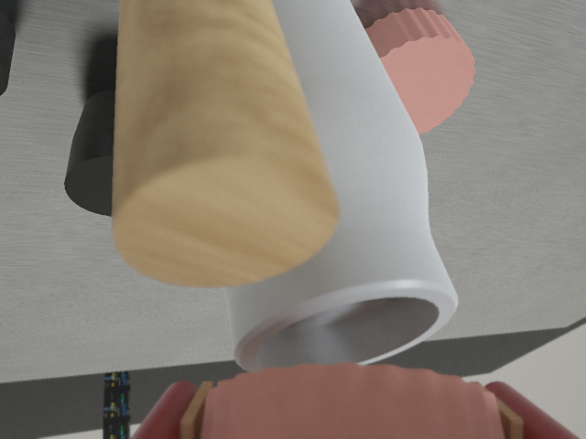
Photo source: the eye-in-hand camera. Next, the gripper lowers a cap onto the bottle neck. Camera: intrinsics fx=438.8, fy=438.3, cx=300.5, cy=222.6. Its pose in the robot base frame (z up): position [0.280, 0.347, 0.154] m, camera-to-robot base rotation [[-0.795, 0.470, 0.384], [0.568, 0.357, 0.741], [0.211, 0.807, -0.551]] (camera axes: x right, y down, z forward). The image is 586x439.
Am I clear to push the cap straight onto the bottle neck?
Not yet. Swing the cap's back end 14.0° to the right and 3.7° further from the camera, pivoting on its leading end. Move the cap 3.8 mm to the right and 1.8 mm further from the camera. Then slide it straight on.
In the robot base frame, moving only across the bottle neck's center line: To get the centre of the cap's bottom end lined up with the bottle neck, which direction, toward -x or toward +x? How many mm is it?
2.6 mm -x
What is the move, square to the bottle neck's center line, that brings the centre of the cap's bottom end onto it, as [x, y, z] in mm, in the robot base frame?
[-2.6, 3.4, 0.0]
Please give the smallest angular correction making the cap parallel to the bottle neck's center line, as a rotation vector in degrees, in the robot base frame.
[-10, -11, 0]
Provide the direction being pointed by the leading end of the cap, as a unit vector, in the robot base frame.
[-0.19, 0.16, -0.97]
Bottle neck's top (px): (348, 340)
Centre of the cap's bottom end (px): (347, 408)
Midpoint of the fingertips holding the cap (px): (341, 410)
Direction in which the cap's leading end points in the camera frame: [0.04, -0.81, 0.58]
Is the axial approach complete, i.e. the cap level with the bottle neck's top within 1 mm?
No
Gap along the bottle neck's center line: 13.3 mm
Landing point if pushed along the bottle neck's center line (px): (330, 342)
